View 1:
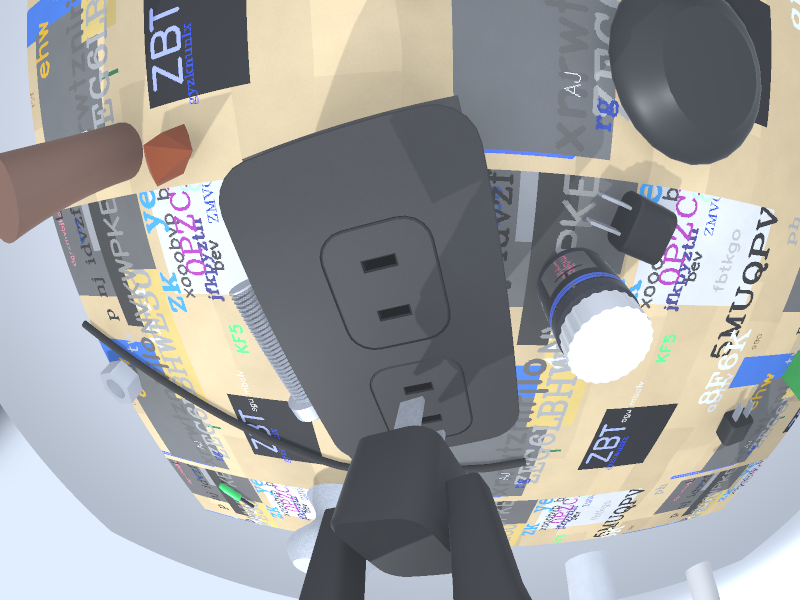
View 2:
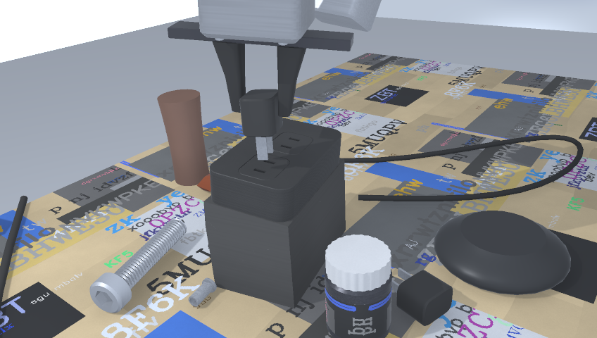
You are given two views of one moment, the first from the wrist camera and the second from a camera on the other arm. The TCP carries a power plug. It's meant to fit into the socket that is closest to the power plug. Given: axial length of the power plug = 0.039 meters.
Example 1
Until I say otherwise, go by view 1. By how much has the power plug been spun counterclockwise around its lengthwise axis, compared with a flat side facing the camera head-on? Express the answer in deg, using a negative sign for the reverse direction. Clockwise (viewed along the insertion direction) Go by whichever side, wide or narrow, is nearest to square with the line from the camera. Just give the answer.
32
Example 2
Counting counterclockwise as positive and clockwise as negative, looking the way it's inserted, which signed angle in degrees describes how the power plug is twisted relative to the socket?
13°
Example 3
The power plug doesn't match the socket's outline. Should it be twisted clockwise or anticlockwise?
clockwise
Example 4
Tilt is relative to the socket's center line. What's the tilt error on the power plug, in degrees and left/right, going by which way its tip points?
9° right
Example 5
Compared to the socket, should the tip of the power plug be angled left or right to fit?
Left.
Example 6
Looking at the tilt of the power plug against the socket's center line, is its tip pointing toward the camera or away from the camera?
away
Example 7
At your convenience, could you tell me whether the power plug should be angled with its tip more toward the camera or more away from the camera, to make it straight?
Toward
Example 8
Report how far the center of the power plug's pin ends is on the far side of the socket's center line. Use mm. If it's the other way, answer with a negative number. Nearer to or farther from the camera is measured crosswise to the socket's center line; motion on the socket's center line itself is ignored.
-1.5
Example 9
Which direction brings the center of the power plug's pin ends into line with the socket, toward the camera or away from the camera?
away
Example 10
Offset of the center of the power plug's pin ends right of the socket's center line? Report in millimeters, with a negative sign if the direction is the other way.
-0.3
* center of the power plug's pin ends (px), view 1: [423, 417]
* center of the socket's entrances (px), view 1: [423, 404]
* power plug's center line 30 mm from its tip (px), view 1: [407, 515]
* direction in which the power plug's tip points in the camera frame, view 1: [0.15, -0.44, 0.89]
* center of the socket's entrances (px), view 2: [264, 166]
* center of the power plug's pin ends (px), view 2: [265, 156]
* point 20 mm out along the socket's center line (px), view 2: [264, 136]
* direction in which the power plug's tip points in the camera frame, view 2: [0.06, 0.93, 0.37]
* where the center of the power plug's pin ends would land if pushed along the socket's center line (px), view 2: [265, 165]
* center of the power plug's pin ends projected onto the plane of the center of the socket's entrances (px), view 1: [422, 401]
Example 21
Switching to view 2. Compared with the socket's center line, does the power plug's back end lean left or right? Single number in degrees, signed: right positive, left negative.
-5
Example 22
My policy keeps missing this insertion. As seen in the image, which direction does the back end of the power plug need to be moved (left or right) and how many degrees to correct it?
Right, 5 degrees
